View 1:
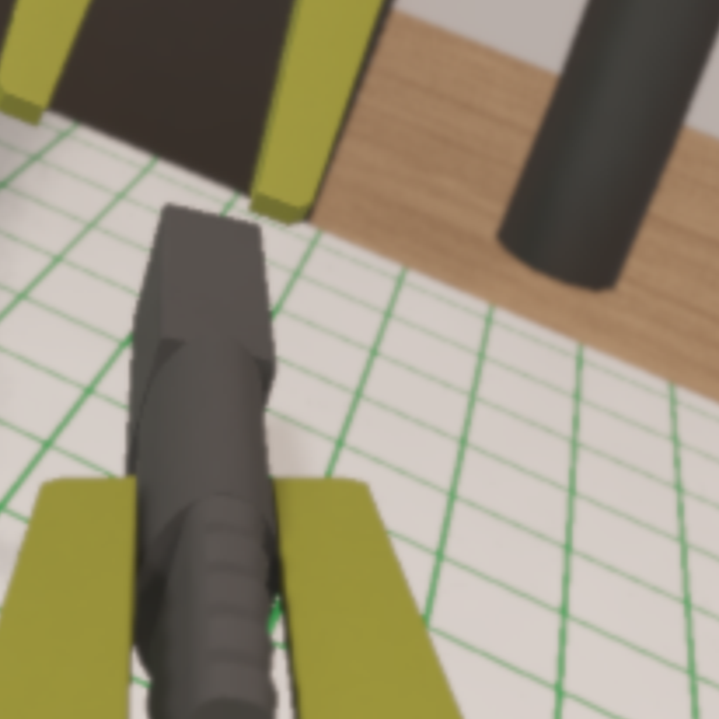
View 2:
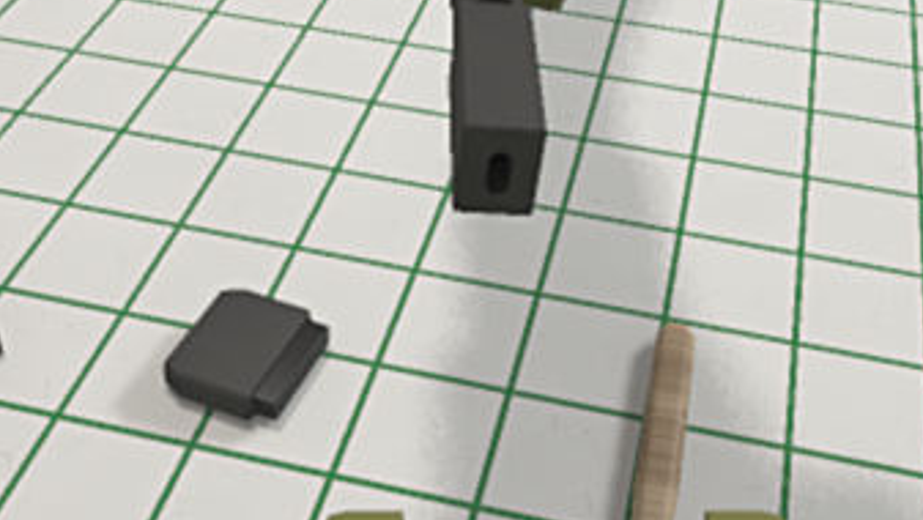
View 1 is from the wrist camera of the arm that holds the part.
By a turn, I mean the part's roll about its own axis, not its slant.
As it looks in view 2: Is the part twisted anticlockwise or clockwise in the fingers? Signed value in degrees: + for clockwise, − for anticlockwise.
-14
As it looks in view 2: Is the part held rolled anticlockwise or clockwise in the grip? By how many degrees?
anticlockwise, 14°
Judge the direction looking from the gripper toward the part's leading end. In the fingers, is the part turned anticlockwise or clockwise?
clockwise
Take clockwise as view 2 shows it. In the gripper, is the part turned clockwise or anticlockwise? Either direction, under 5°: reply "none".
anticlockwise
